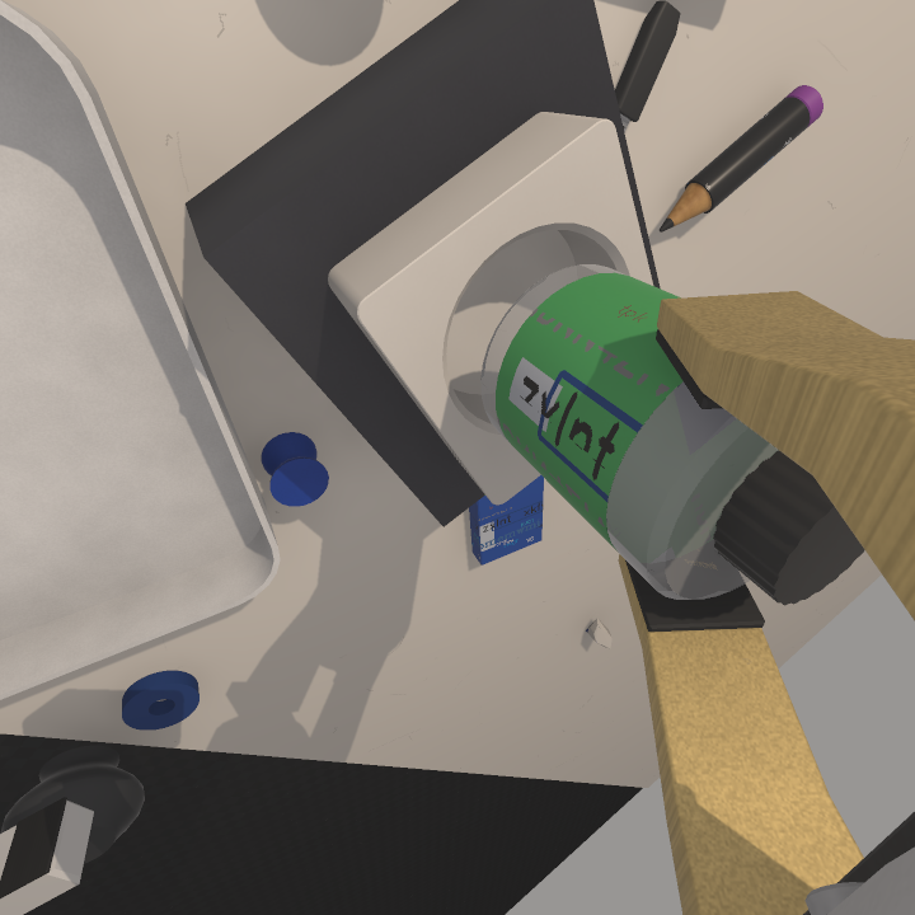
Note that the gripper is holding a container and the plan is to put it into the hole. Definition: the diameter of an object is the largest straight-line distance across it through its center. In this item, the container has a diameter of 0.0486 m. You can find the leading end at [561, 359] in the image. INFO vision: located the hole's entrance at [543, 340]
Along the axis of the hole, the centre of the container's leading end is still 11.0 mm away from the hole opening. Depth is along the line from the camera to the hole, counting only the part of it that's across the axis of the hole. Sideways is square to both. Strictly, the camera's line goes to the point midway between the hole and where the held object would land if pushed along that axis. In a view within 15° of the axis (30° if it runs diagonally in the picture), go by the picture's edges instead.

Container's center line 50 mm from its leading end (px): [712, 463]
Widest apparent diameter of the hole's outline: 214 px
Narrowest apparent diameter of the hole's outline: 157 px
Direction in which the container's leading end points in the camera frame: [-0.43, -0.52, 0.74]
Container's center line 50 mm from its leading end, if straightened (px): [711, 464]
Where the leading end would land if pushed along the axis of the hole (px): [538, 343]
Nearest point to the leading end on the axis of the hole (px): [566, 356]

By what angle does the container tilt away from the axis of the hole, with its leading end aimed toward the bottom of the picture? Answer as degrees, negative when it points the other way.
0.3
